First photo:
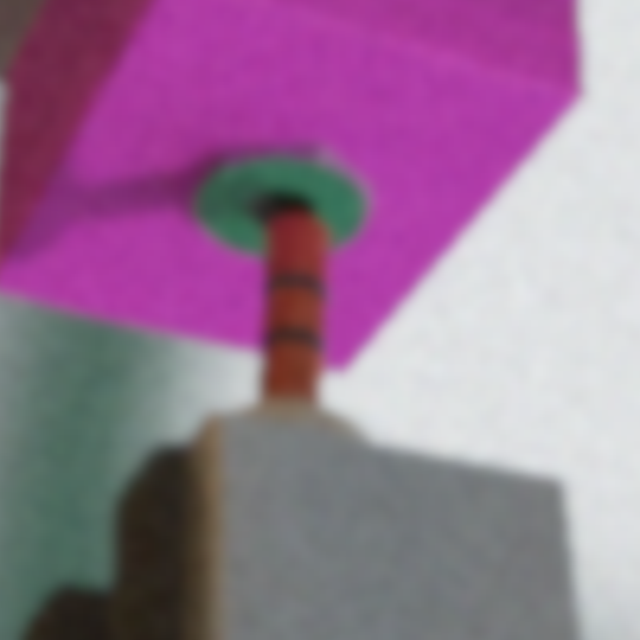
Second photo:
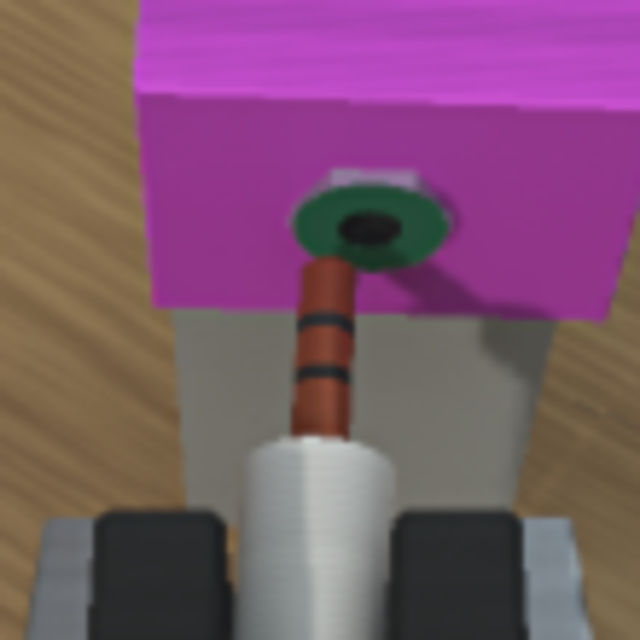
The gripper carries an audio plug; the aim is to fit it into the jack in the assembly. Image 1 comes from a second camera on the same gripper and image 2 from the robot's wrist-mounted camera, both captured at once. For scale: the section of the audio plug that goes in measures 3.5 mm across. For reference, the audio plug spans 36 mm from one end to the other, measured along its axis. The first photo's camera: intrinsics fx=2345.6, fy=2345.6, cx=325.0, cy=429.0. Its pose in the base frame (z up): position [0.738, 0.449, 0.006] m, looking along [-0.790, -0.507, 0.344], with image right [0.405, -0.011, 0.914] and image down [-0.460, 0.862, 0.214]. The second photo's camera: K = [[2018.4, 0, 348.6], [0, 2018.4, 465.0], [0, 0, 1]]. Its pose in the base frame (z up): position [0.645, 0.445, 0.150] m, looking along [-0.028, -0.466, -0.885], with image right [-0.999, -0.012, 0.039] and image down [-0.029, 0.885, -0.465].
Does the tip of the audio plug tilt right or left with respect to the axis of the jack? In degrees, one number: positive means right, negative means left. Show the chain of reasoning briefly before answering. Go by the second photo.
Tip at (328, 266)
20 mm back along its center line: (313, 566)
If it were straight, that would be at (322, 561)
The difference has a component of 8.9 px left
At about 17.58 px/mm, that's 8.9 / 17.58 = 0.5 mm
Its tail end leans asin(0.5 / 20) = 1° that way, so its tip points right
So: 1
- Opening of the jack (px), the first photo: (281, 210)
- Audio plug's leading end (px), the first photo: (298, 227)
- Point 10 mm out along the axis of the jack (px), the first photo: (277, 363)
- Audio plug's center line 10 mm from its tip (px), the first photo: (290, 382)
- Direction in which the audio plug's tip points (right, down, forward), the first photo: [0.03, -0.84, 0.54]
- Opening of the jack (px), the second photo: (370, 228)
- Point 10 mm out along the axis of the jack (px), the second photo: (368, 368)
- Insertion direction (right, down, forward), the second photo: [0.01, -0.88, 0.47]
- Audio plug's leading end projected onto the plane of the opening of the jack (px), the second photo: (329, 227)
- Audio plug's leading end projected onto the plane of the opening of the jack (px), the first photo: (299, 185)

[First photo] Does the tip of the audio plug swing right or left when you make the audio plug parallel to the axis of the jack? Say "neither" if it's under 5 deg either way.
neither
